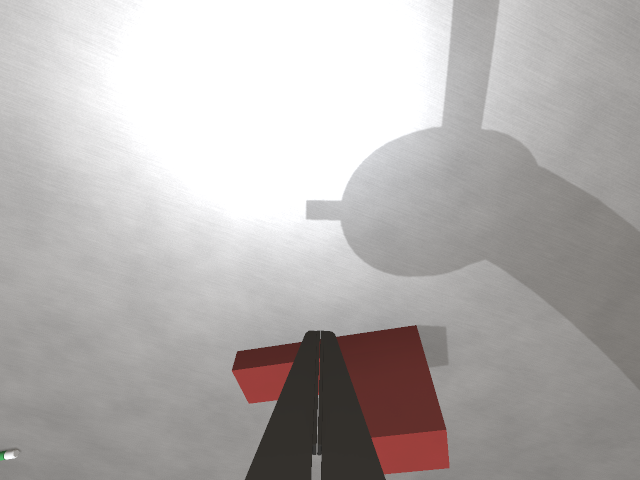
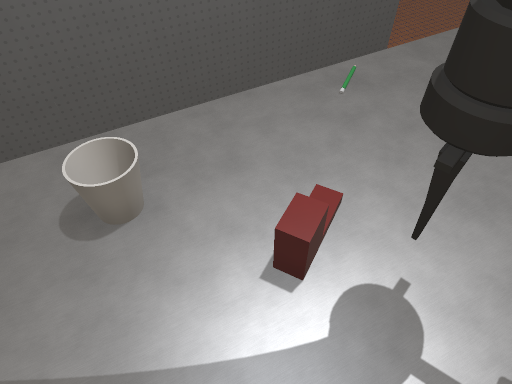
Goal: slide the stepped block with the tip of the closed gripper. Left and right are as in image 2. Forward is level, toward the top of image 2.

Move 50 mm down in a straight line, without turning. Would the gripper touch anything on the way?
No
